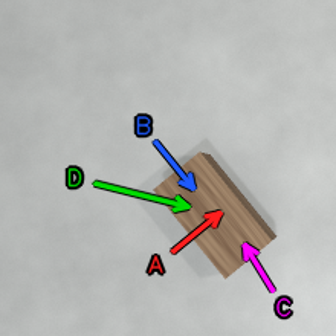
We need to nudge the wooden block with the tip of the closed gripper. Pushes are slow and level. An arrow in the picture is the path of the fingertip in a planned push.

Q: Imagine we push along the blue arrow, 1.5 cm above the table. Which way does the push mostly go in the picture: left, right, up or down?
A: down

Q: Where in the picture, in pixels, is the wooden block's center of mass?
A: (217, 214)

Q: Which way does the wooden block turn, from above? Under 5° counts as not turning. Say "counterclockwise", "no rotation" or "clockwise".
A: no rotation
